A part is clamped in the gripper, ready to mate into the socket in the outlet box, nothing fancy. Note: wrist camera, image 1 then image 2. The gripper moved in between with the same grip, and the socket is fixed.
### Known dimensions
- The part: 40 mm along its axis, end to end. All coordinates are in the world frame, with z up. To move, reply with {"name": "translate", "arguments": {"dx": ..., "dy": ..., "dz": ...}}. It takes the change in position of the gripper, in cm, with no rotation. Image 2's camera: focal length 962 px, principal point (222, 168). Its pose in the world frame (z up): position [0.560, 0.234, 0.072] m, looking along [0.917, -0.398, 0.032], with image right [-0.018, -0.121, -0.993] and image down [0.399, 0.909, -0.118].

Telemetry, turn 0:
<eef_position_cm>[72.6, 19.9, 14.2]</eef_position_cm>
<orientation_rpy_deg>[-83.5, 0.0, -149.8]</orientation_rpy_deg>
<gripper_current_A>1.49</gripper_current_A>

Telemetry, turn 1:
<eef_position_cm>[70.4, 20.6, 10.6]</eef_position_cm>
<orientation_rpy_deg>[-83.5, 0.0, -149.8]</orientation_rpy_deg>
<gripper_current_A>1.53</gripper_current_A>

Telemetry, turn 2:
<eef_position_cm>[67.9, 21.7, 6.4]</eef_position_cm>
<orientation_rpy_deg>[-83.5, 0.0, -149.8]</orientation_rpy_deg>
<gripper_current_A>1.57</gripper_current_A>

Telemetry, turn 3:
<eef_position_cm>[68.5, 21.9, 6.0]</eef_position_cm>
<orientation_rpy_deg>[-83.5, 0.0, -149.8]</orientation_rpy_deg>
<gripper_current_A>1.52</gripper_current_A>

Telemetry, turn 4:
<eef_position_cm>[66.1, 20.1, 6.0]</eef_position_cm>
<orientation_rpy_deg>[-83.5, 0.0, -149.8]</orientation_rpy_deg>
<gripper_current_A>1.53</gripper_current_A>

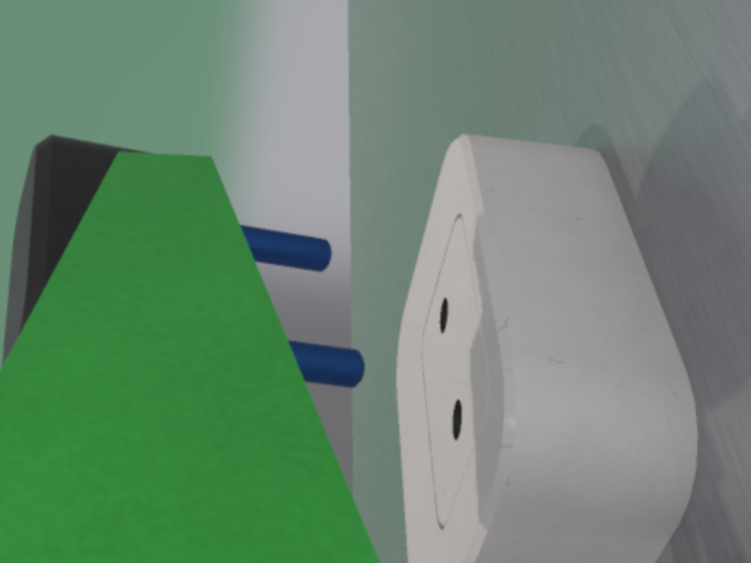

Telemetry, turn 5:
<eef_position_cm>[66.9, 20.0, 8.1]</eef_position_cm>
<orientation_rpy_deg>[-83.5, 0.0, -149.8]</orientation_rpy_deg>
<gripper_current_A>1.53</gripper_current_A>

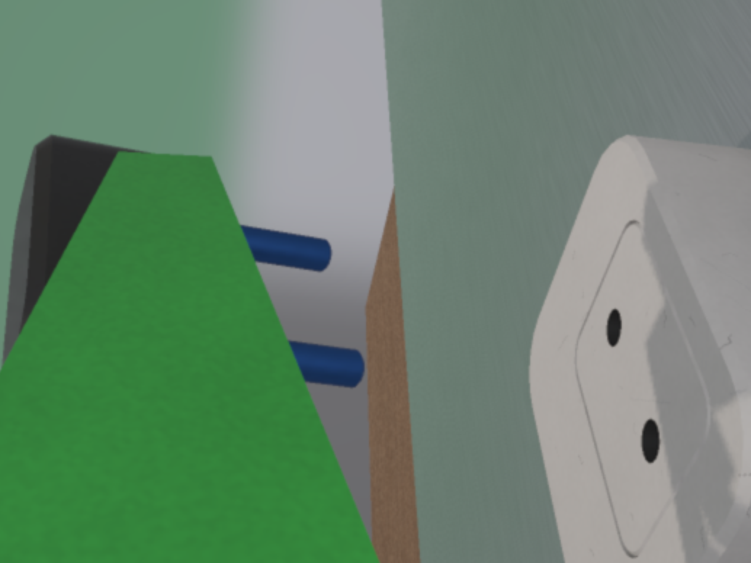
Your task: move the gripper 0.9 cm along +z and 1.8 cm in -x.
{"name": "translate", "arguments": {"dx": -1.8, "dy": 0.0, "dz": 0.9}}

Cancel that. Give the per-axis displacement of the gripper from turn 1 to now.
[-3.5, -0.6, -2.5]

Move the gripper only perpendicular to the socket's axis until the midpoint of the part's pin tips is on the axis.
{"name": "translate", "arguments": {"dx": 0.8, "dy": 0.2, "dz": 0.0}}
